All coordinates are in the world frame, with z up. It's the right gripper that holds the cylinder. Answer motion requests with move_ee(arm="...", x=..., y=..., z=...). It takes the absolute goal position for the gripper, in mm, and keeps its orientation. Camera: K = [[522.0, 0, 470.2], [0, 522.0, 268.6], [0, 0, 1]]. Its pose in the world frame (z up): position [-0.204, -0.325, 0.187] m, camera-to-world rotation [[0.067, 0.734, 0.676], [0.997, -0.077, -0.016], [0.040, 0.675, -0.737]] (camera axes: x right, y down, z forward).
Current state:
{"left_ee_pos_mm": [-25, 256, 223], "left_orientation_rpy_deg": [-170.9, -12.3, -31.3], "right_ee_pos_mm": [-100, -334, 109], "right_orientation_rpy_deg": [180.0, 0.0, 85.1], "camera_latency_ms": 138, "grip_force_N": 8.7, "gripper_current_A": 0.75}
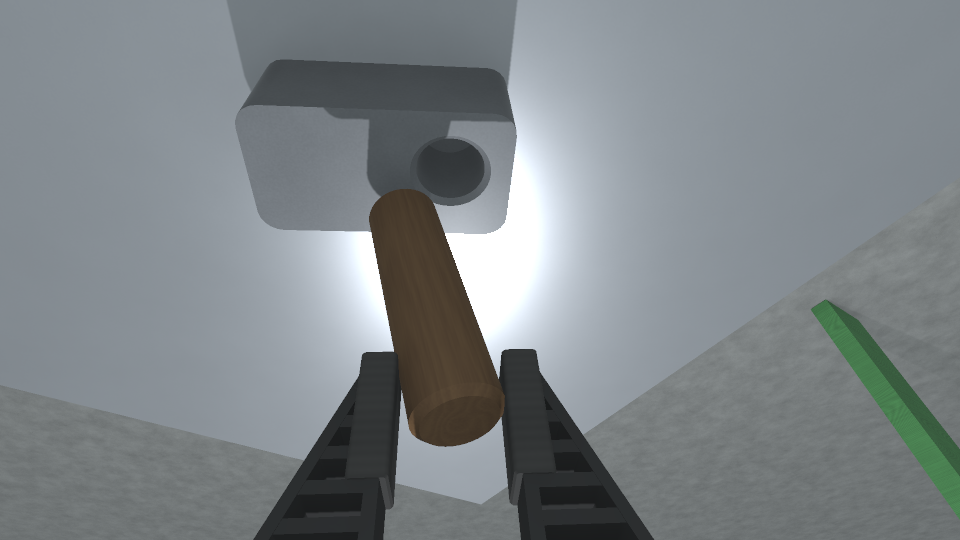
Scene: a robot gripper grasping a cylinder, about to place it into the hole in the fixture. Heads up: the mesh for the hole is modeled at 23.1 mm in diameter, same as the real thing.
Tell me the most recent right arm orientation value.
[180.0, 0.0, 85.1]

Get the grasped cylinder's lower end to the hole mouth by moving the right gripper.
move_ee(arm="right", x=-110, y=-317, z=102)
